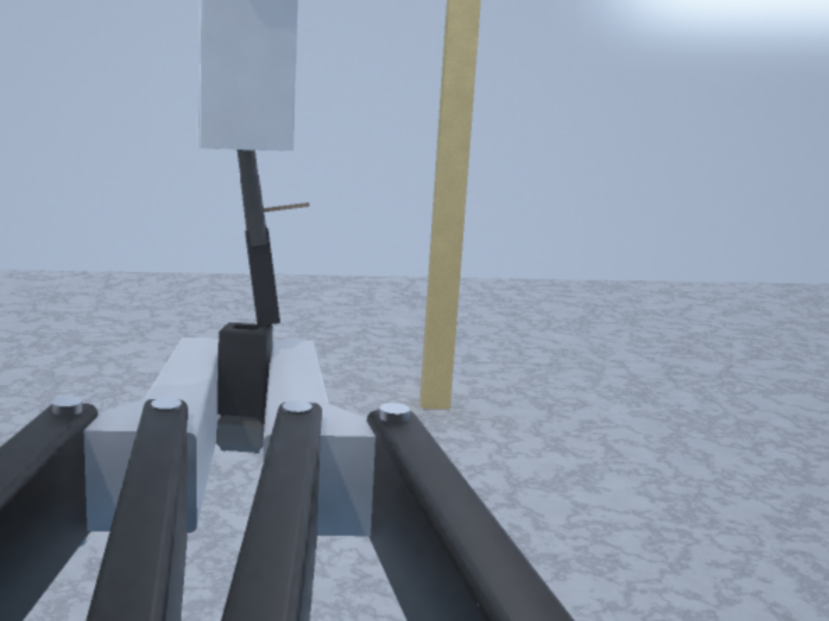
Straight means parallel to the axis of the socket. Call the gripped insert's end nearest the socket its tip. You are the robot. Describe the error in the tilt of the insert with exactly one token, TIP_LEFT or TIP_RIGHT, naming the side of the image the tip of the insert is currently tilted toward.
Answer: TIP_RIGHT
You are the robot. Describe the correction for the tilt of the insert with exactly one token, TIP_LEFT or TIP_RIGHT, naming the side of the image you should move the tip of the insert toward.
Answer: TIP_LEFT
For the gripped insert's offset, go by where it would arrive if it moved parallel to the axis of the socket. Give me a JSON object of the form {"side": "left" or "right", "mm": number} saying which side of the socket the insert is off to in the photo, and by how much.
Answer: {"side": "right", "mm": 4.3}
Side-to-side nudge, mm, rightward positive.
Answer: -4.3 mm
